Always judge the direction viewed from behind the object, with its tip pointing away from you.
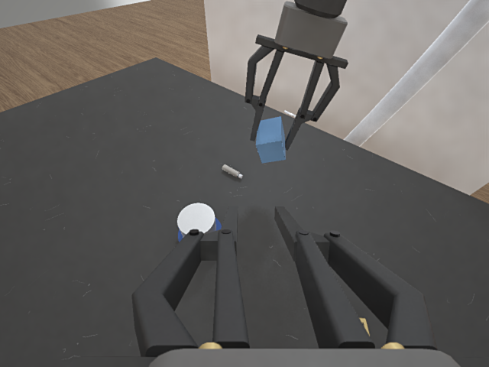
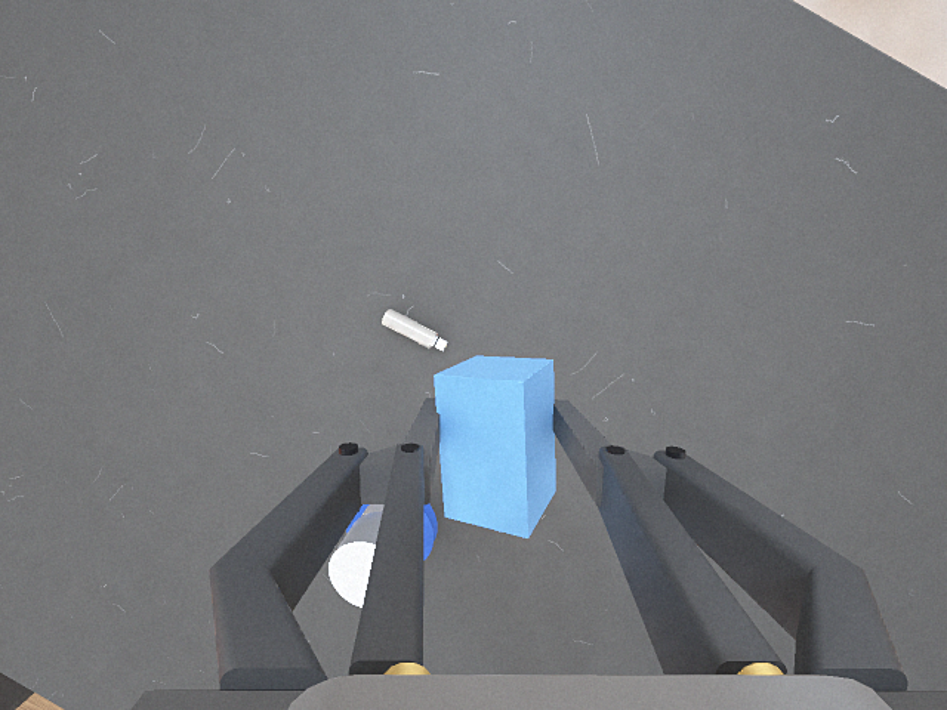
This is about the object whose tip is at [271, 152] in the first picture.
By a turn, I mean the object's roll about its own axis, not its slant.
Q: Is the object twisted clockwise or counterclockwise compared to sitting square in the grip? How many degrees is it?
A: Clockwise, 28 deg
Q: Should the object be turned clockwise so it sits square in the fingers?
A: No
